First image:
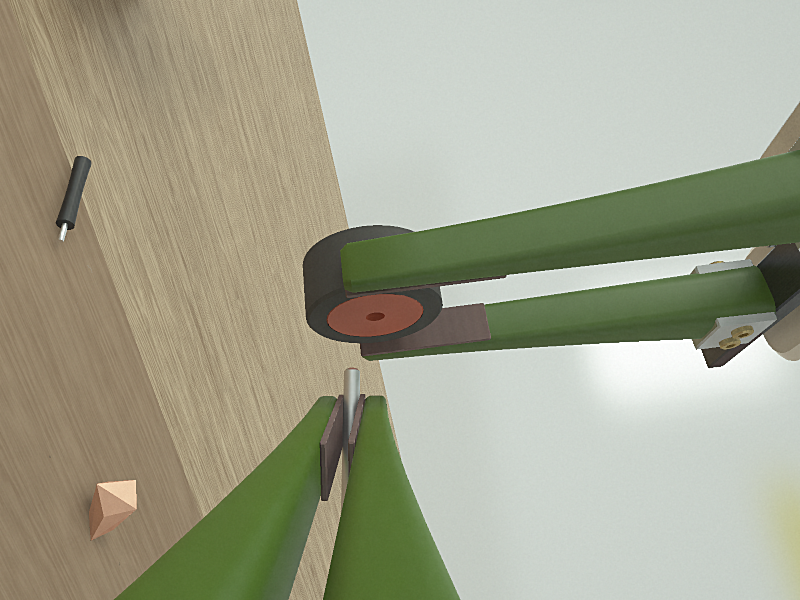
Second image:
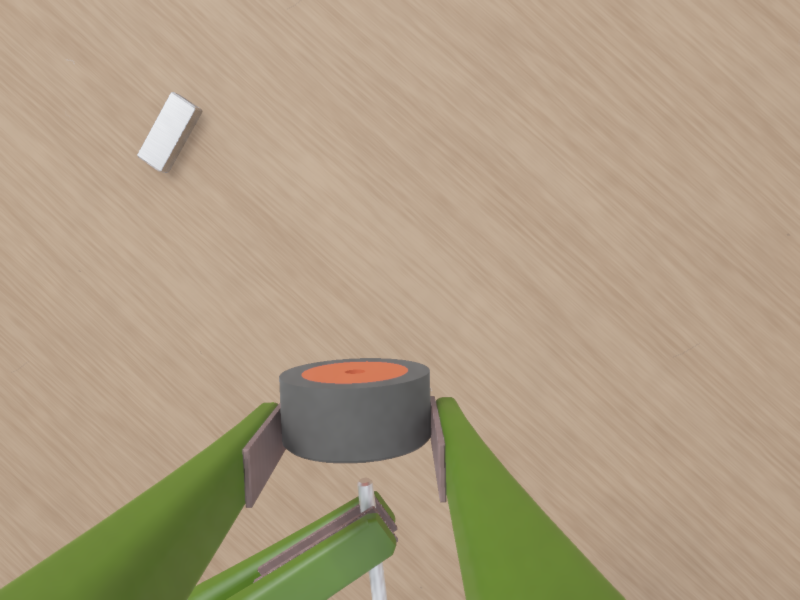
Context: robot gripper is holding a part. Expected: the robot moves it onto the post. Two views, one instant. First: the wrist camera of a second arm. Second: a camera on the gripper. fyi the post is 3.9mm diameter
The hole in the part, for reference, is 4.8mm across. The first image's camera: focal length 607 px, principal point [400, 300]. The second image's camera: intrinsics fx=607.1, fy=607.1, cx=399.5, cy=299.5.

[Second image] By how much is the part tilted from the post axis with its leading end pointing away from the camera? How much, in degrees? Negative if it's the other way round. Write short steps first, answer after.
If it were straight, the part would be seen about 67° from end-on
It's seen about 73° from end-on
Its tail end leans 73 - 67 = 6° further from the camera, so its leading end points nearer to the camera
Answer: -6
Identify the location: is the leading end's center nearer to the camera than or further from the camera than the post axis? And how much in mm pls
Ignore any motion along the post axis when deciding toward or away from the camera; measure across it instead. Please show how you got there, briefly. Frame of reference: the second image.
The second image: leading end at [357, 438], post at [364, 480]
The first image: leading end at [375, 316], post at [352, 369]
Let g be the gap along the axis, d the offset away from the second image's camera, and s the offset to the right in the second image
s ≈ -0.4 mm
In the second image it looks 9.4 mm out along the axis: 0.89 g + 0.46 d = 9.4
In the first image it looks 5.6 mm across the axis (right is positive): -1.0 d - 0.01 s = 5.6
Solving: g = 13.5 mm, d = -5.6 mm
Answer: Nearer, 5.6 mm
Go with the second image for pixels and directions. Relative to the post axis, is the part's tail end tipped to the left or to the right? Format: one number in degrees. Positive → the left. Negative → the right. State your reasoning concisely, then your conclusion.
Leading end at [357, 438]
10 mm back along its center line: [355, 396]
If it were straight, that would be at [352, 398]
The difference has a component of 3.8 px to the right
At about 4.37 px/mm, that's 3.8 / 4.37 = 0.9 mm
Its tail end leans asin(0.9 / 10) = 5° that way, so its leading end points to the left
Answer: -5
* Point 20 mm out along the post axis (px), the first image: [353, 292]
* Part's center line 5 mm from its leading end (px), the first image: [373, 299]
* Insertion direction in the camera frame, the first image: [0.01, 0.92, -0.38]
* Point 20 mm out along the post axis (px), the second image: [354, 403]
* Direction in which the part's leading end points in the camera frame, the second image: [0.03, 1.00, 0.08]
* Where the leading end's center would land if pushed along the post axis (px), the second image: [364, 491]
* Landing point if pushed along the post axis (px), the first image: [375, 368]
